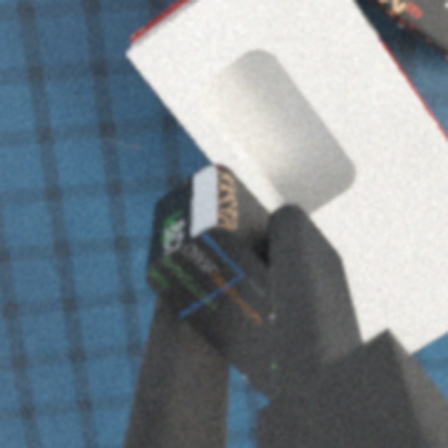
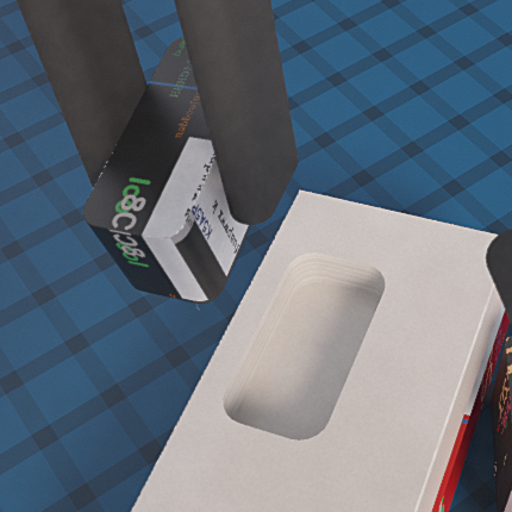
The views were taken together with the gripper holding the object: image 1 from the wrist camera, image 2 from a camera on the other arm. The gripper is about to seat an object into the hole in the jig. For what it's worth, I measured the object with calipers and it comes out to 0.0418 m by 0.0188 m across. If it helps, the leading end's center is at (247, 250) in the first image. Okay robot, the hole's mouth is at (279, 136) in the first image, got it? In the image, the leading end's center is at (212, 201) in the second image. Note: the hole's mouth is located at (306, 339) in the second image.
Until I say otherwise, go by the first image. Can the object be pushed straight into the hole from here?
No. Swing the object's tail end 2.1 degrees left and 8.5 degrees towards the camera, pivoting on its leading end. Move the object 9 mm right and 9 mm towards the camera. Then slide it straight in.
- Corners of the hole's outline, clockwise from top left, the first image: (188, 92), (263, 39), (366, 179), (293, 226)
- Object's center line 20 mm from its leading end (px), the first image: (251, 314)
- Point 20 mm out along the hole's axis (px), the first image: (282, 163)
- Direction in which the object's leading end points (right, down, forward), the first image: [-0.04, -0.44, 0.90]
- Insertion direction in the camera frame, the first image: [0.00, -0.30, 0.95]
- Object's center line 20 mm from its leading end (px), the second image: (178, 136)
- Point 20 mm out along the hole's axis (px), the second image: (295, 285)
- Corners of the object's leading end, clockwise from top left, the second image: (209, 108), (295, 121), (216, 307), (123, 287)
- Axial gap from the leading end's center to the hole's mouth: 45 mm
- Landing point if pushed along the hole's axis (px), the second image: (250, 336)
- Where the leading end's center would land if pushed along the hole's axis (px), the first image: (247, 171)
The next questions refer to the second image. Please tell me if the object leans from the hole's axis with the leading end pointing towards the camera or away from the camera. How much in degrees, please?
Away, 5.2 degrees
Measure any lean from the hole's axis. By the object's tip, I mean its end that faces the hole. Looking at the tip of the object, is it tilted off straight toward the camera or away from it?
Away
